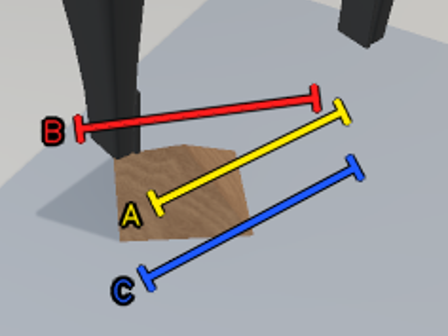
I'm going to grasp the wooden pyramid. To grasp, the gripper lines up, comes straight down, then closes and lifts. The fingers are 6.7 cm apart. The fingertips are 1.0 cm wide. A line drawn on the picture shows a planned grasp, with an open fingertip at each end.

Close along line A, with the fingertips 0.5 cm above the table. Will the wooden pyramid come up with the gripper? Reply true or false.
false
